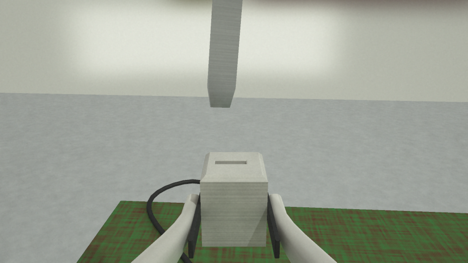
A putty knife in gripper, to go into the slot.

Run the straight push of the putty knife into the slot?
Not yet. Swing the putty knife's rear end 5° to the left and 5° toward the viewer, pivoting on its leading end. Twist it 19° clockwise, as seen from its rear end. Shift the putty knife 4.2 mm to the right. Then push it straight in.

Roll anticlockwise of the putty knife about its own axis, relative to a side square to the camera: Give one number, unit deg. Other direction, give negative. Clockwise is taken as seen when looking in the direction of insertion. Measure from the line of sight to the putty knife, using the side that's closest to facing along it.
17

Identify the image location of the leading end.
(220, 107)

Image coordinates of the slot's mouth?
(230, 161)

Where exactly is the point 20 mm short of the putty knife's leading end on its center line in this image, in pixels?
(223, 56)

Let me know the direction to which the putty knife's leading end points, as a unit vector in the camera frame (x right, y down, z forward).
[-0.08, 0.97, 0.22]

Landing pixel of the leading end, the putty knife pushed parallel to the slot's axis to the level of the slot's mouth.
(220, 162)

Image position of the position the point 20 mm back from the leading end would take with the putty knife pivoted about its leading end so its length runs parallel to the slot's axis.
(219, 56)
